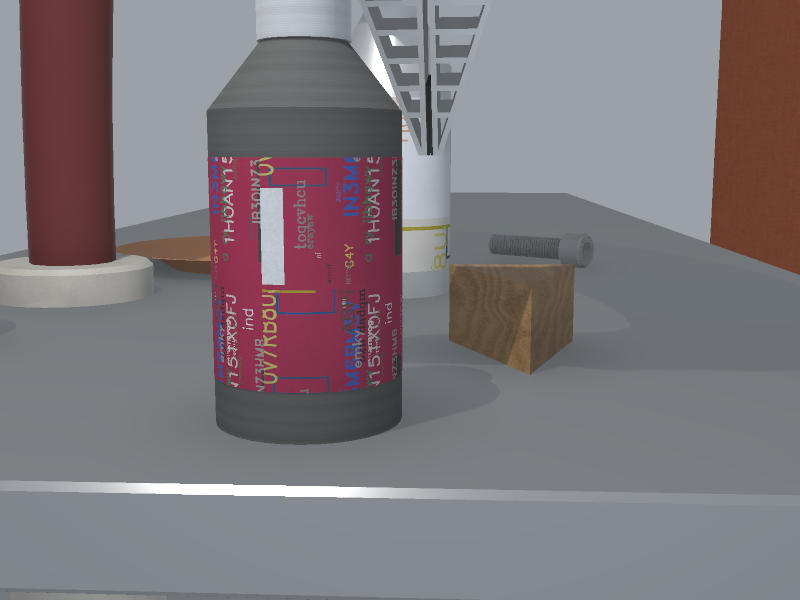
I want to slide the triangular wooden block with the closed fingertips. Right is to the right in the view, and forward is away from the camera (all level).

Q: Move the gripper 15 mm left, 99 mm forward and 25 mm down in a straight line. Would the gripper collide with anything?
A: No
